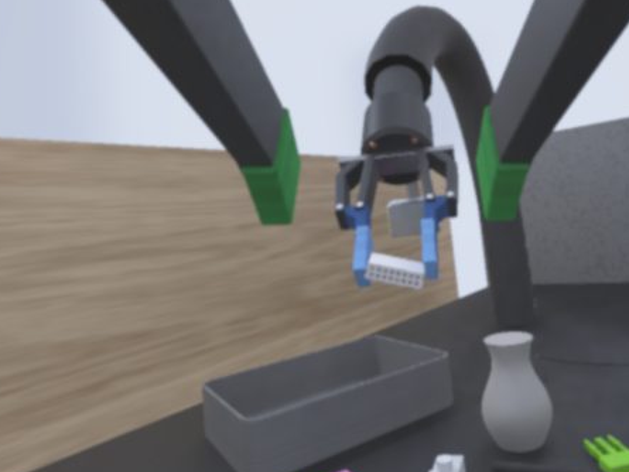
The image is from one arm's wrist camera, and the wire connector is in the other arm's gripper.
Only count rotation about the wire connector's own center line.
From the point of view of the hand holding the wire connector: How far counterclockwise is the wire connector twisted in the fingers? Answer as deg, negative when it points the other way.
18
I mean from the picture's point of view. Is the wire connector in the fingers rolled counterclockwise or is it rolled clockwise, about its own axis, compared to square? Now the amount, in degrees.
clockwise, 18°
